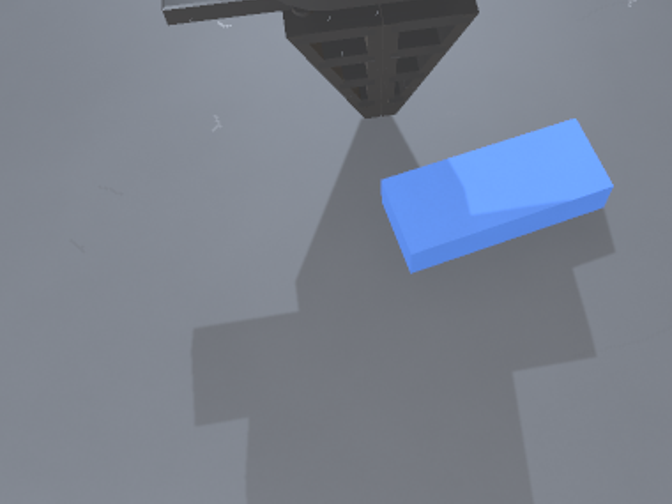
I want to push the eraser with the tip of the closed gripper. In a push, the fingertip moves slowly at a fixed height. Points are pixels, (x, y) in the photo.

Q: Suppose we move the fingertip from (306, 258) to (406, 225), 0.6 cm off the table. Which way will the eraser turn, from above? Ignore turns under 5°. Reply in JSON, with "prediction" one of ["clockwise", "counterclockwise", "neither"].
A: {"prediction": "neither"}
